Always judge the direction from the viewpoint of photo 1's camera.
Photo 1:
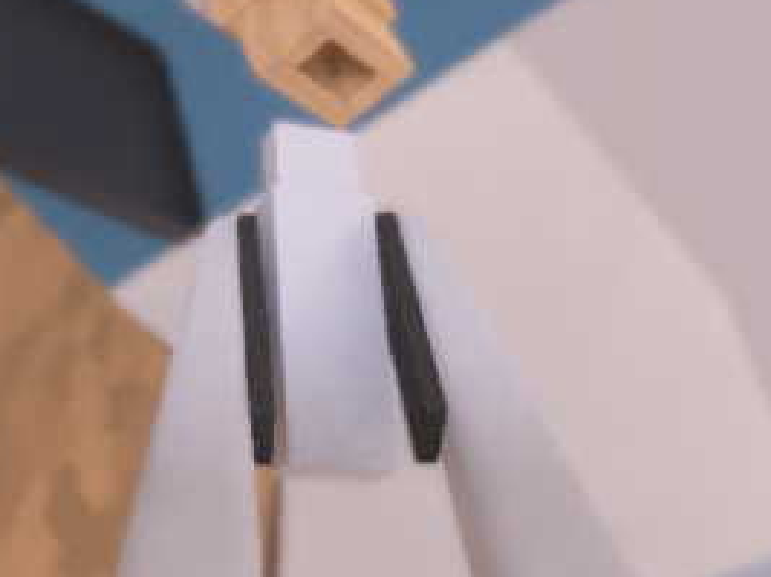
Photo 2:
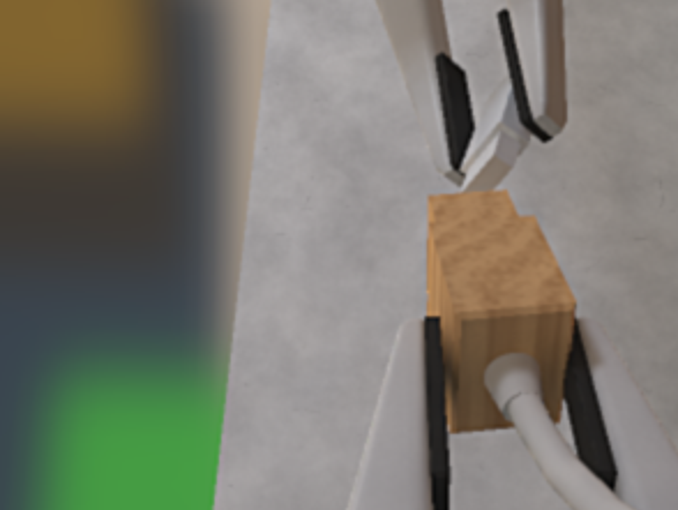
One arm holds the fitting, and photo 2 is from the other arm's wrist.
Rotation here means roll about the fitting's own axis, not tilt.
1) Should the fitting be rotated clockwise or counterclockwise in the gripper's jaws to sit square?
Counterclockwise
